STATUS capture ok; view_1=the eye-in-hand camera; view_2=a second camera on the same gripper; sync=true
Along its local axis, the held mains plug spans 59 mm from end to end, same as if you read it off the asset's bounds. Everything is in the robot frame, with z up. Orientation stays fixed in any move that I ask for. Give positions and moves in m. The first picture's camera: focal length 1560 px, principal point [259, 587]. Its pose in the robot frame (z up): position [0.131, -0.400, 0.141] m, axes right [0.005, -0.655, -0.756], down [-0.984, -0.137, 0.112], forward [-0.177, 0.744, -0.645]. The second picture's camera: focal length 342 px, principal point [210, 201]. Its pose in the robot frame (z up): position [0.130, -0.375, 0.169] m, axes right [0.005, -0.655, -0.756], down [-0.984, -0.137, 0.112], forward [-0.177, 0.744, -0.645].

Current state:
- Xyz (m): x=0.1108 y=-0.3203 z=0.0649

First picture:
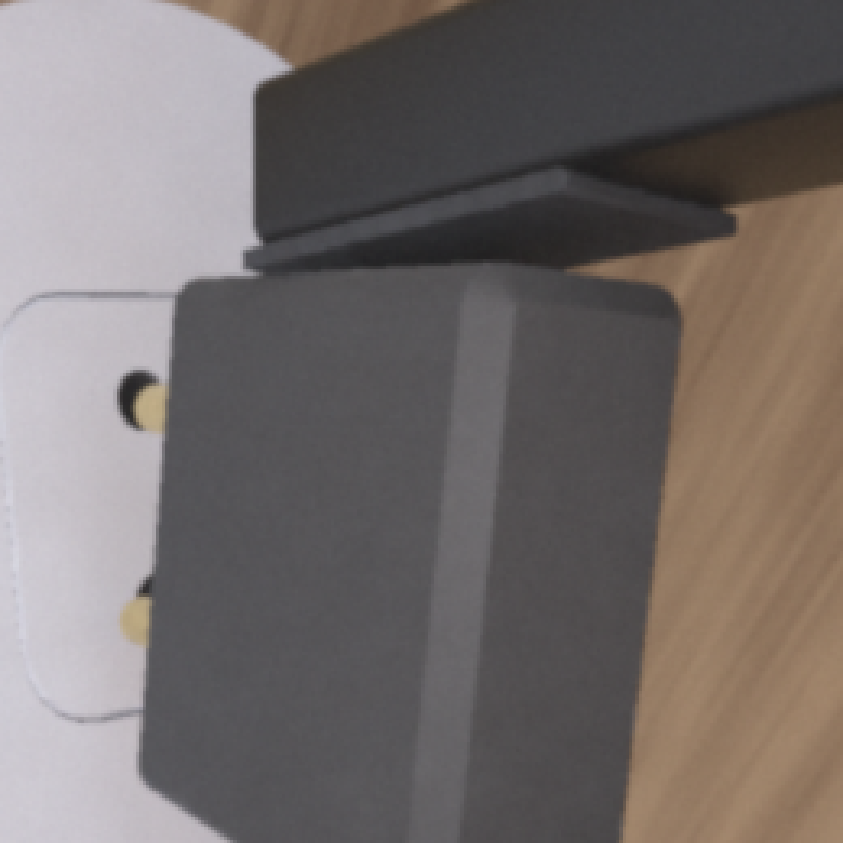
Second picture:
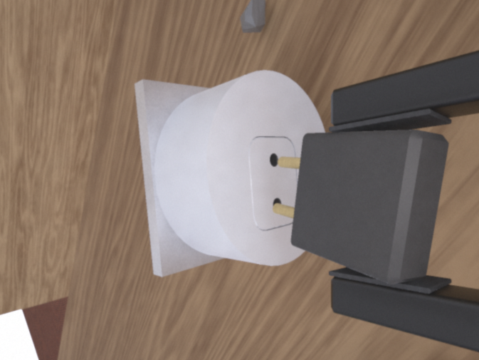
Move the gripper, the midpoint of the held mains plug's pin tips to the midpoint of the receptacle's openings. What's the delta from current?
x=0.0004 y=0.0048 z=-0.0041
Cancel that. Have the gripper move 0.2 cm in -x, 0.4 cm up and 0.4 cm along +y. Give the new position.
x=0.1088 y=-0.3163 z=0.0689
